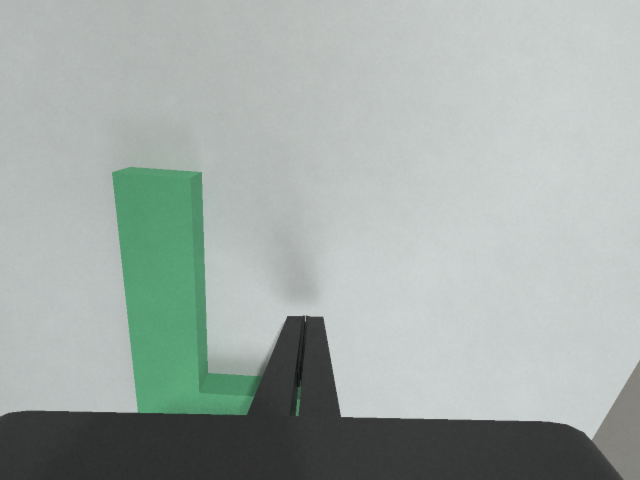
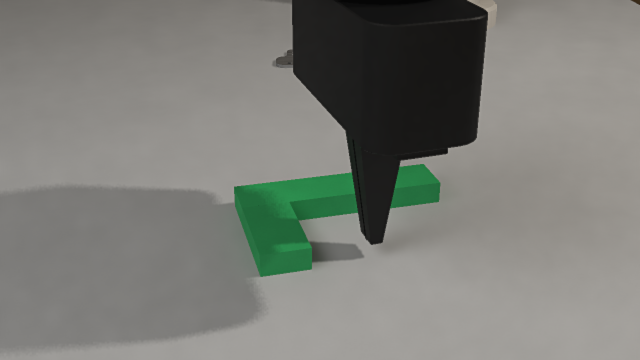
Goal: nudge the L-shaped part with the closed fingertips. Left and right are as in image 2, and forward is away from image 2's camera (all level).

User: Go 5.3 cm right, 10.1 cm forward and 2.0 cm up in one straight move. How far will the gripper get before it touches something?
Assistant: All the way
